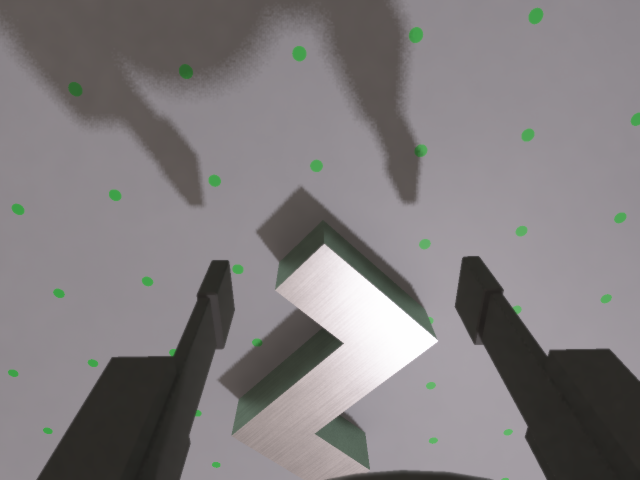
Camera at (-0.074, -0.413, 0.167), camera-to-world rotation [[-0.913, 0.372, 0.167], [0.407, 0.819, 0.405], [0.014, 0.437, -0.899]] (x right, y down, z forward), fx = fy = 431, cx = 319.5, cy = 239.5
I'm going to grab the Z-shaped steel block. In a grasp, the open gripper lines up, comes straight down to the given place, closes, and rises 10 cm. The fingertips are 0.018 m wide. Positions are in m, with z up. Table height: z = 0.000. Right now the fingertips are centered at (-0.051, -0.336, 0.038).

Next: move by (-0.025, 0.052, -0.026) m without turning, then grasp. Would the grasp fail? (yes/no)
yes

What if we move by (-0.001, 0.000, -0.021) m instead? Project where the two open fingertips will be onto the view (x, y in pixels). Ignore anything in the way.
(242, 256) and (442, 253)

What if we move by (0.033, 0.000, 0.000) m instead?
(153, 317) and (371, 314)

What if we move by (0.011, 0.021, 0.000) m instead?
(235, 340) and (446, 336)

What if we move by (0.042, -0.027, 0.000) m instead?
(86, 267) and (318, 264)

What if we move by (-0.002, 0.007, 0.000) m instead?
(245, 298) and (467, 295)

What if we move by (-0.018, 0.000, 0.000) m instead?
(279, 266) and (509, 263)

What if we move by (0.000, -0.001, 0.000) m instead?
(231, 283) and (457, 280)
